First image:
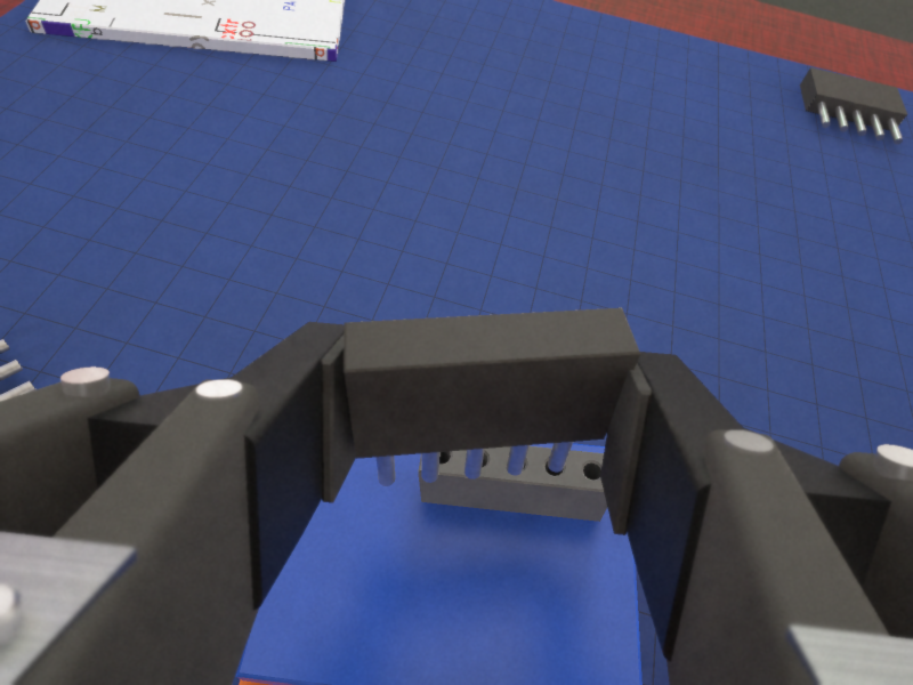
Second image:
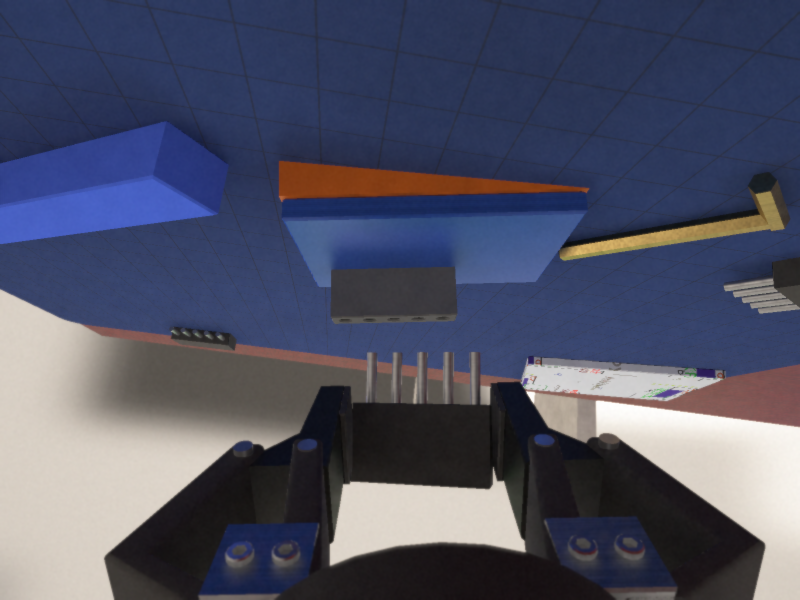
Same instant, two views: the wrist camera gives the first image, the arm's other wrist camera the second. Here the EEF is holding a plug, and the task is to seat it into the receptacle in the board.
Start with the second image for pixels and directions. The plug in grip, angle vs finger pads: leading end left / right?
right

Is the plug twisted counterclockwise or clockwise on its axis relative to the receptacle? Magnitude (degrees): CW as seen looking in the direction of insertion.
counterclockwise, 13°

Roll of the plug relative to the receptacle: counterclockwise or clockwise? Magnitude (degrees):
counterclockwise, 13°

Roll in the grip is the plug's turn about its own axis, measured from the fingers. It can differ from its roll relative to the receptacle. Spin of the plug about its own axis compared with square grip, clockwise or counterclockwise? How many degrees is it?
counterclockwise, 13°

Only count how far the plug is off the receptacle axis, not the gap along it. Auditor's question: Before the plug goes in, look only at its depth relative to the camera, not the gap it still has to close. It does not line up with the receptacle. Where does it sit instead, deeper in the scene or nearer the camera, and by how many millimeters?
Nearer the camera, 9.0 mm

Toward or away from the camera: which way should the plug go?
Away from the camera

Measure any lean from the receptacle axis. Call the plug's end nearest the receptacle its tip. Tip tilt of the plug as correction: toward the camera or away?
As correction, the tip should be tilted 4° away from the camera.
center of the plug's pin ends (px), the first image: [472, 471]
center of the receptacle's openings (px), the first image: [516, 462]
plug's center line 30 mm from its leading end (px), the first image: [486, 373]
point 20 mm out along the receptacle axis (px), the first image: [524, 415]
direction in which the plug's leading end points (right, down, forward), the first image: [-0.05, 0.65, 0.76]
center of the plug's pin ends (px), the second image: [422, 352]
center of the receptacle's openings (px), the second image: [394, 319]
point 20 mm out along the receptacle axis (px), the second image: [395, 380]
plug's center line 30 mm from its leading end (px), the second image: [421, 454]
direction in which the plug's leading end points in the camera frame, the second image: [0.02, -0.98, 0.20]
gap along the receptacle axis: 12.9 mm
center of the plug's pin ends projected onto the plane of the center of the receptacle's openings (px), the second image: [421, 311]
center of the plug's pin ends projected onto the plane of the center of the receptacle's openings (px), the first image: [471, 498]
